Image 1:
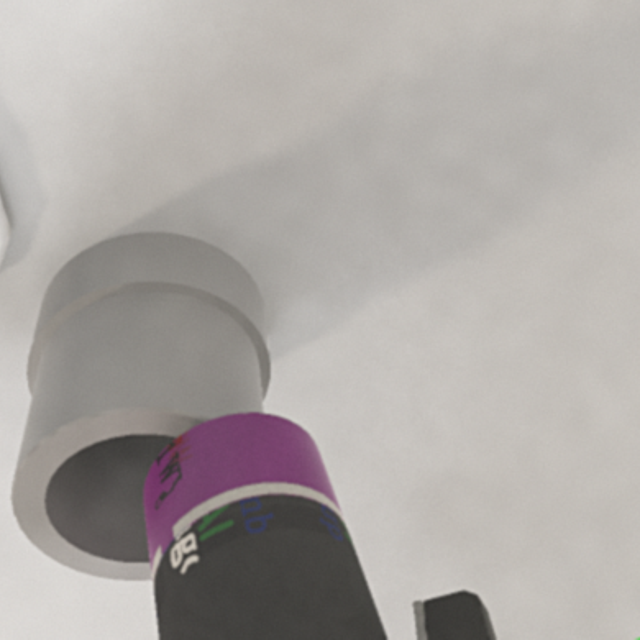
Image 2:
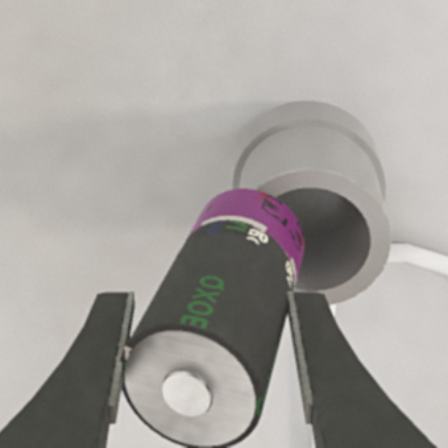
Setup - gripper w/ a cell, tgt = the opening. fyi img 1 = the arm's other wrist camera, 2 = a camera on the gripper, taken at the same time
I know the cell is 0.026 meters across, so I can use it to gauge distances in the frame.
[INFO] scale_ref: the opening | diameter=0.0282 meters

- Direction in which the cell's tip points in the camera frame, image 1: [-0.24, -0.42, 0.88]
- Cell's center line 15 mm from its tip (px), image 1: [254, 569]
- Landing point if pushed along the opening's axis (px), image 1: [233, 470]
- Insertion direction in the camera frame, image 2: [0.11, -0.29, 0.95]
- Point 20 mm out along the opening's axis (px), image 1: [134, 634]
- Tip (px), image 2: [249, 237]
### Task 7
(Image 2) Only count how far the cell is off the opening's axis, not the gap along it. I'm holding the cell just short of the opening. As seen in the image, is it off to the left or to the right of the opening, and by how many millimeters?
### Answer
To the left, 14.5 mm
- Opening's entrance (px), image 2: [310, 240]
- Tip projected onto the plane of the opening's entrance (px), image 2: [250, 232]
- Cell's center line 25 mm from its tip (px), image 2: [224, 301]
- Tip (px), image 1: [234, 481]
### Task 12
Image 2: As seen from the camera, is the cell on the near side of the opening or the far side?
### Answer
near
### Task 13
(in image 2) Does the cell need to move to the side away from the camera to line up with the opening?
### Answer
Yes
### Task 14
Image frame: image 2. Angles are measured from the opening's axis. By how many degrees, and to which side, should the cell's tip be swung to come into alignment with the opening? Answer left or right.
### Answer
9 degrees, left
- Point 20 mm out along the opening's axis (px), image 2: [313, 292]
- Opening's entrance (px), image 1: [142, 501]
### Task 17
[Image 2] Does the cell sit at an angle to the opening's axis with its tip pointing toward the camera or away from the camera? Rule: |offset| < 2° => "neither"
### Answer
neither
